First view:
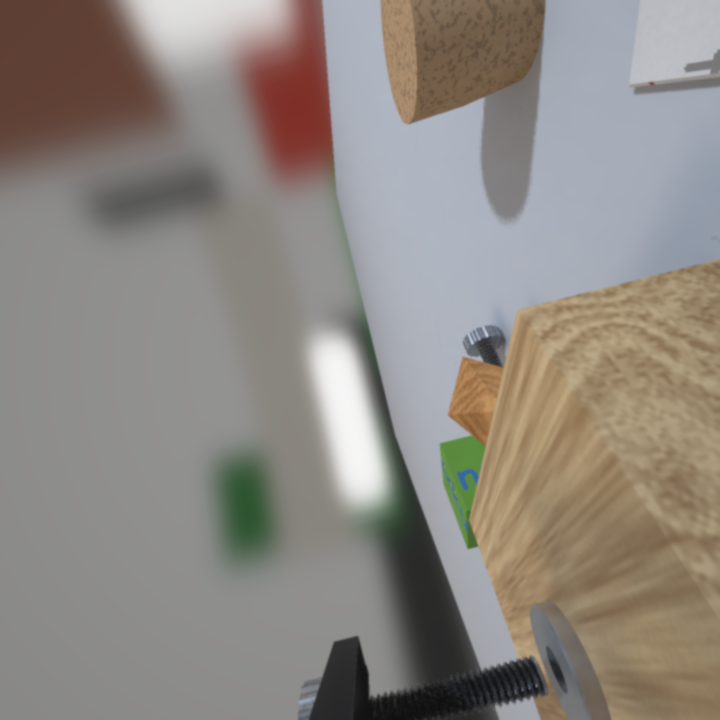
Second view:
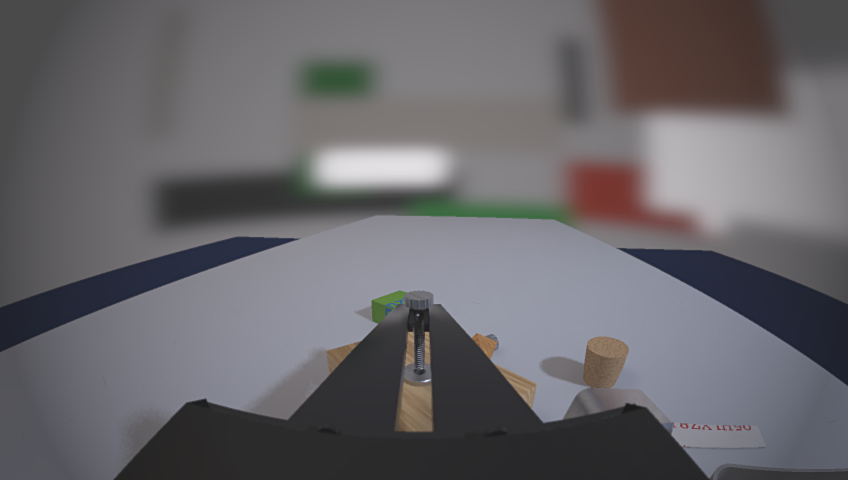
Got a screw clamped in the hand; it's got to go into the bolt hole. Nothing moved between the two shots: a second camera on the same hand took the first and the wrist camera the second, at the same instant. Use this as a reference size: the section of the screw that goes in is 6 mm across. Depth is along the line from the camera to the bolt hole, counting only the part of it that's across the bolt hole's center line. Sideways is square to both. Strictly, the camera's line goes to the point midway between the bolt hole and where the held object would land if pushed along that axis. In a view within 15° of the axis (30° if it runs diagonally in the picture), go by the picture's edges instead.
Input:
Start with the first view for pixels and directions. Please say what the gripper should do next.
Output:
It's lined up and straight, so push it straight in.
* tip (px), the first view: (540, 674)
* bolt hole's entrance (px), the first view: (556, 669)
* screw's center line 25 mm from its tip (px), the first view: (403, 708)
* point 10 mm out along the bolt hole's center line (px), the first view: (501, 683)
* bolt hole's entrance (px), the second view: (419, 371)
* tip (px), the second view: (419, 366)
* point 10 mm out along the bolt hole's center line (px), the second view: (419, 356)
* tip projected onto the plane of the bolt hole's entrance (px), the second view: (419, 371)
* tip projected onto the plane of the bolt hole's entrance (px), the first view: (556, 670)
